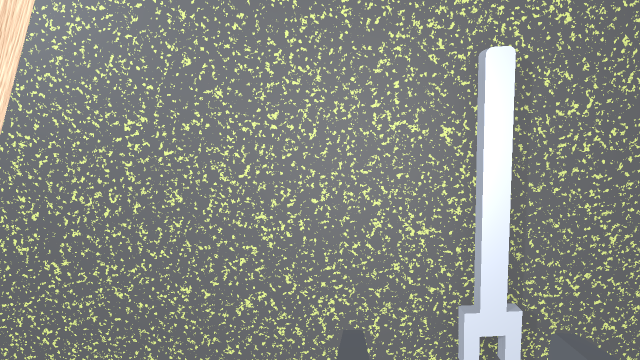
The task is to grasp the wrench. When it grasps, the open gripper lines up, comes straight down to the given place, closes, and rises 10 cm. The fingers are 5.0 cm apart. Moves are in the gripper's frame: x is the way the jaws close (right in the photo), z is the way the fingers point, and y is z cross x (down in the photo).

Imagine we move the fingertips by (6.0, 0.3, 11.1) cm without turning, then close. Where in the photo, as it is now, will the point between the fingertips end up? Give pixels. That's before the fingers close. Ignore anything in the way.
(491, 233)

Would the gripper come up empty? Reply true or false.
false

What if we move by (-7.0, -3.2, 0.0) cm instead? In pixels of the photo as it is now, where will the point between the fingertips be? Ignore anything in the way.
(188, 230)

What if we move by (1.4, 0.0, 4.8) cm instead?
(447, 273)
